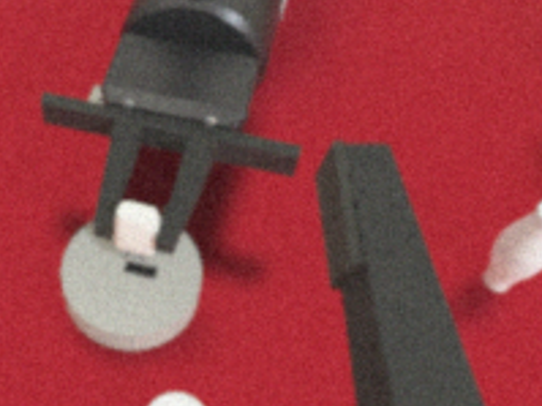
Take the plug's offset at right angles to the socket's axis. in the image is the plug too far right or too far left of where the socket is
too far left

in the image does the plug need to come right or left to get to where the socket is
right
